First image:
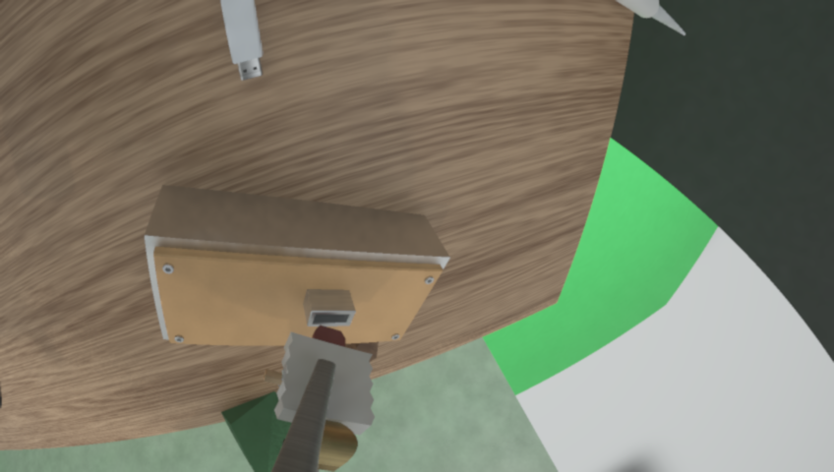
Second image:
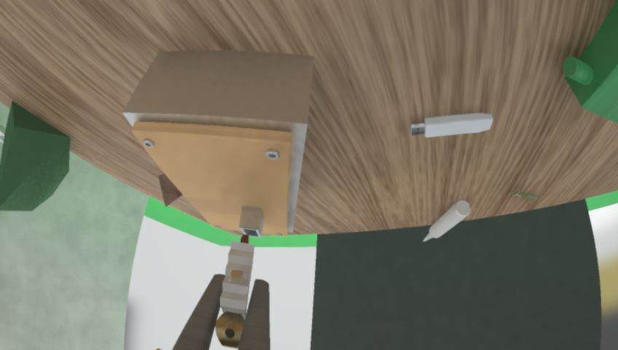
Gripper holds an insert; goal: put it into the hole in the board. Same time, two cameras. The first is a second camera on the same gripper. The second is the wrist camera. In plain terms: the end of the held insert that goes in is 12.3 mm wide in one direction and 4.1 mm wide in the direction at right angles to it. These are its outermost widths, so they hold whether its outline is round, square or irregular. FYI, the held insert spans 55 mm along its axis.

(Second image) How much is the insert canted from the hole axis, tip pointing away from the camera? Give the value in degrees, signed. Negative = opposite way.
16
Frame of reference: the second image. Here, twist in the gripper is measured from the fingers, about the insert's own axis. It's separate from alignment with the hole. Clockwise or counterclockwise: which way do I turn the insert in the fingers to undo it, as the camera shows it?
counterclockwise
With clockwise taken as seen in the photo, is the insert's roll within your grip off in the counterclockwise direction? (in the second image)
No
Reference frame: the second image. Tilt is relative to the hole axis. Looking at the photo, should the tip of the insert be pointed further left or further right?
It should be pointed further left.
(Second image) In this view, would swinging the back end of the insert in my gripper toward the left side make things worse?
Yes
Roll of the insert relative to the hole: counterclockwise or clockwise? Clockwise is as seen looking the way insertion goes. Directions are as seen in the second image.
clockwise
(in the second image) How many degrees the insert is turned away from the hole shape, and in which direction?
7° clockwise
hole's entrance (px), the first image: (331, 319)
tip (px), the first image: (329, 330)
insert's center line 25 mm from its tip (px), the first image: (325, 385)
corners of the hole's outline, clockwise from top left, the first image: (315, 315), (350, 314), (346, 323), (313, 324)
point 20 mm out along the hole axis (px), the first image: (343, 362)
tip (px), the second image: (245, 238)
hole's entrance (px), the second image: (250, 232)
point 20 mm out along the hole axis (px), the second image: (246, 271)
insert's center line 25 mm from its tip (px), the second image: (238, 284)
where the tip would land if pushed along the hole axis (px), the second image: (246, 231)
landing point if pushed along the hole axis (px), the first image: (327, 322)
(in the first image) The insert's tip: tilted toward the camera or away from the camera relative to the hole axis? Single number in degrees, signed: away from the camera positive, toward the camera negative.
7
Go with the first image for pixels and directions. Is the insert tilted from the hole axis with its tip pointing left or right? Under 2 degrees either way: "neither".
right
